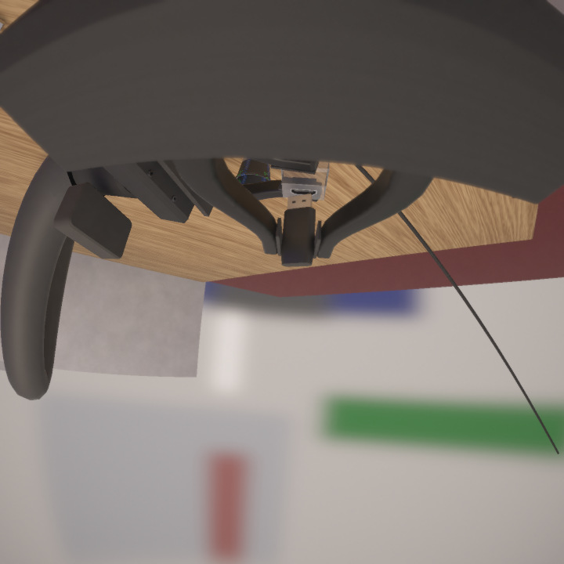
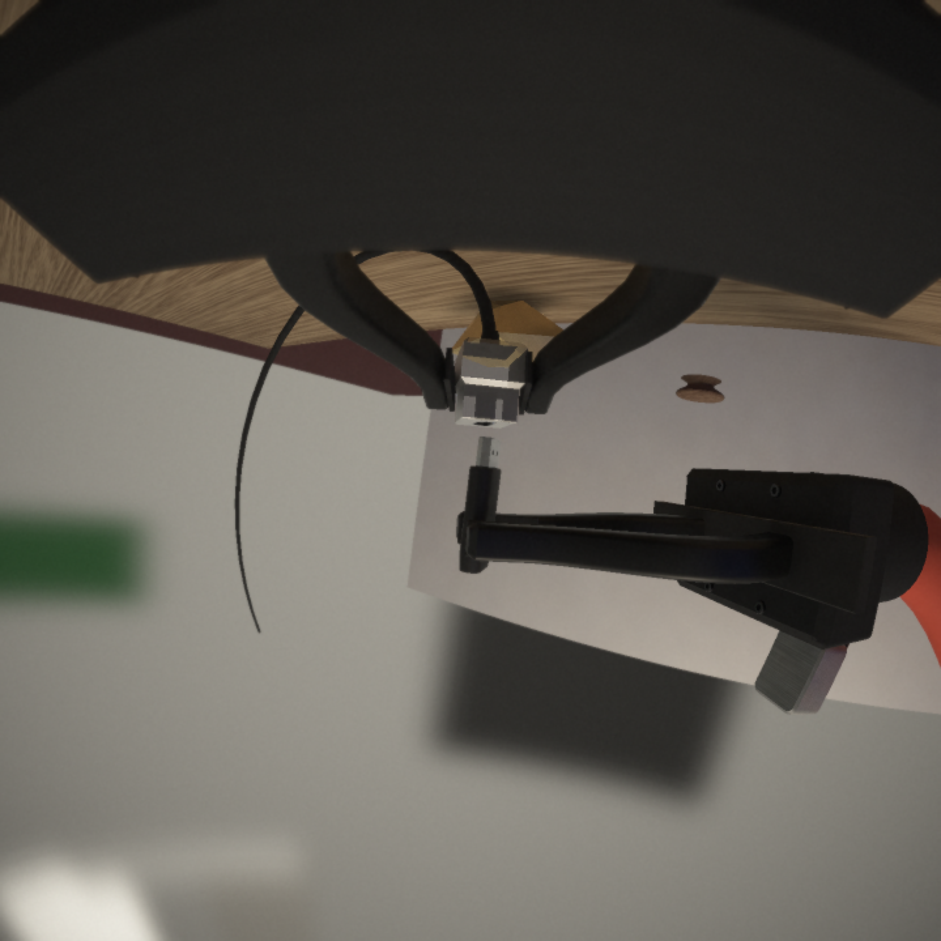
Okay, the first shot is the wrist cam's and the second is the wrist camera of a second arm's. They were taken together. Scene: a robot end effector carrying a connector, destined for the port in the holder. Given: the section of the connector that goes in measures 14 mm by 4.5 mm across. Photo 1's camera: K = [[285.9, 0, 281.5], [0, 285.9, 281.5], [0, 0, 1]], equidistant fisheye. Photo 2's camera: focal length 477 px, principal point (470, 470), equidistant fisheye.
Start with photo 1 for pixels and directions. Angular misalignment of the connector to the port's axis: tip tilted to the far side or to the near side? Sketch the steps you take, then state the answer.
If it were straight, the connector would be seen about 59° from end-on
It's seen about 61° from end-on
Its rear end leans 61 - 59 = 2° to the far side, so its tip points to the near side
=> Near side
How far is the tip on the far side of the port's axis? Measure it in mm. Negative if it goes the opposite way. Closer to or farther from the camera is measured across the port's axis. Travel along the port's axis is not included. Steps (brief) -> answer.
Photo 1: tip at (300, 196), port at (303, 192)
Photo 2: tip at (489, 438), port at (483, 423)
Let g be the gap along the axis, d the offset away from photo 1's camera, and s the offset to the right in photo 1
s ≈ -1.6 mm
In photo 1 it looks 2.7 mm out along the axis: 0.85 g + 0.53 d = 2.7
In photo 2 it looks 2.4 mm across the axis (right is positive): -0.99 d - 0.15 s = 2.4
Solving: g = 4.5 mm, d = -2.2 mm
=> -2.2
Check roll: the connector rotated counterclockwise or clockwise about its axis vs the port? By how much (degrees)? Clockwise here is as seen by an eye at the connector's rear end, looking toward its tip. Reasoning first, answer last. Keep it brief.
Across its tip, its midline runs from (289, 198) to (312, 195)
Matched to the port, that would run from (288, 196) to (312, 197)
So it's rolled about 22° counterclockwise
=> Counterclockwise, 22 deg
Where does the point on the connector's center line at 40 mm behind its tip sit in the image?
(296, 263)
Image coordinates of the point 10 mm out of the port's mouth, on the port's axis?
(302, 206)
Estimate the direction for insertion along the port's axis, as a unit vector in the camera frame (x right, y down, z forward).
[0.08, -0.97, 0.24]
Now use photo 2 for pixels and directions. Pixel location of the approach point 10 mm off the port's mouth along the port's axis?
(480, 455)
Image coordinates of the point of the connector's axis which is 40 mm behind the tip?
(474, 564)
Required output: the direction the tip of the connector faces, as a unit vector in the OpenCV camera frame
[0.12, -0.99, -0.02]
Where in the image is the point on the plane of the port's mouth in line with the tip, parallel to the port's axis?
(490, 423)
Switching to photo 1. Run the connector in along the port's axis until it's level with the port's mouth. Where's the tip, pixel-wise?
(301, 190)
